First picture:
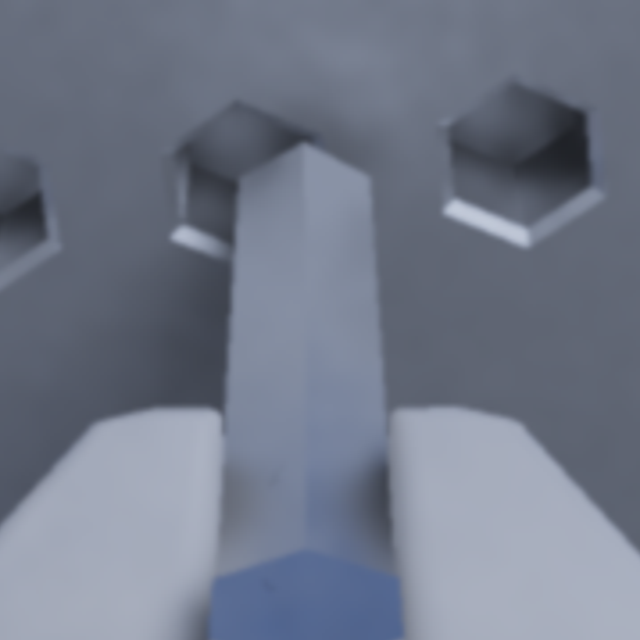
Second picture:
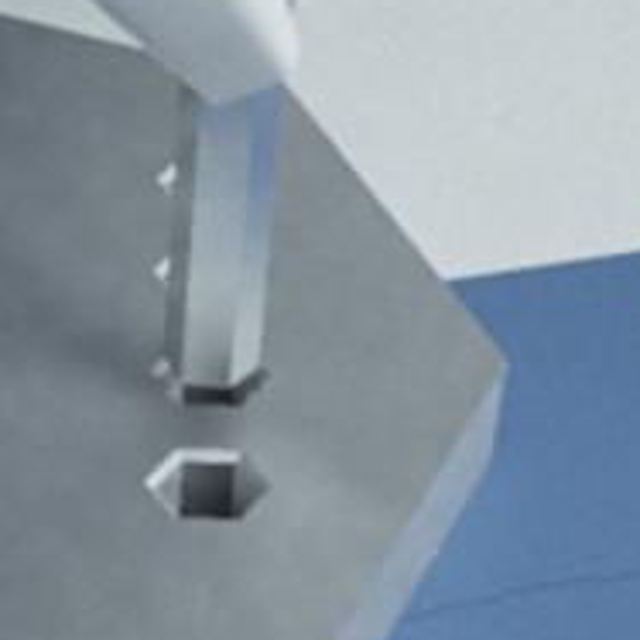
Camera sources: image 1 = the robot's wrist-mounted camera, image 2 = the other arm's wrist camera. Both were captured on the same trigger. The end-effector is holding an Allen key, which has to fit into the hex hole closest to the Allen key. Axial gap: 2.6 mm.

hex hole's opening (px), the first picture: (247,187)
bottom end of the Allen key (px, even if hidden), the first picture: (304,208)
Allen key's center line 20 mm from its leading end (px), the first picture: (305,427)
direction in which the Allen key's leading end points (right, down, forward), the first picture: [-0.02, -0.31, 0.95]
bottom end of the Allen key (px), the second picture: (210,365)
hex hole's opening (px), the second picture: (210,373)
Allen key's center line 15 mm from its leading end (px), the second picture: (224,178)
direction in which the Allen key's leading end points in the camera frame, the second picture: [0.00, 0.68, 0.74]
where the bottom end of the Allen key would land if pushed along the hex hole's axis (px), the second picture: (207,396)
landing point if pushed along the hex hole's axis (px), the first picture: (304,185)
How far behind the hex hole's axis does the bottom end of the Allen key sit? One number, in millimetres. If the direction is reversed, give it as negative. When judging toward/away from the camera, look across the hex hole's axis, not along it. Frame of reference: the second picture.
-2.7
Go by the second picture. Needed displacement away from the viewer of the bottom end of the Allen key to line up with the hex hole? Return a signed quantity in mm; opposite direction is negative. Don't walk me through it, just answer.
2.7
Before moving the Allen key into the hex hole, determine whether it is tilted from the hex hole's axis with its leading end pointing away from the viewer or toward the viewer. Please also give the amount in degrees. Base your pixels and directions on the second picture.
0 degrees
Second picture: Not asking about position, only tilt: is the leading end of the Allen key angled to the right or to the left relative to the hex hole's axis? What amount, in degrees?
0 degrees
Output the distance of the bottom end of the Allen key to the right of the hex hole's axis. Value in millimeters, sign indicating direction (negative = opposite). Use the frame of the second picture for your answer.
-0.1
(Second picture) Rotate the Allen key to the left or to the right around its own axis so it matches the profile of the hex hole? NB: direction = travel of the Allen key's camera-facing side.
right
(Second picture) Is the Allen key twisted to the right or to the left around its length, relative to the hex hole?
left
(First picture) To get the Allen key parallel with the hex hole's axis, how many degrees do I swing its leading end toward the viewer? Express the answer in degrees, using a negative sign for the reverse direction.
0
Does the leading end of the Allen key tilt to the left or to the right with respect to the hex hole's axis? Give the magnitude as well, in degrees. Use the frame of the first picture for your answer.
0 degrees
